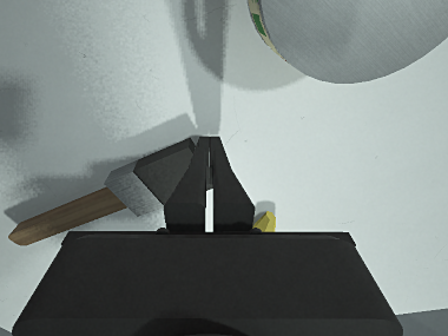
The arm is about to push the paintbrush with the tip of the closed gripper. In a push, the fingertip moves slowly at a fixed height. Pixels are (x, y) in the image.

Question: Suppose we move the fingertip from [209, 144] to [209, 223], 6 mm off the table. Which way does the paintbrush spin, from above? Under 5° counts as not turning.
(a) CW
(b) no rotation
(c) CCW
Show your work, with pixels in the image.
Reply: In the image, it goes mostly down.
The center of mass is at [117, 196].
The push's line passes right of the center of mass.
Pushing down, right of the center of mass, turns it clockwise.
Answer: a
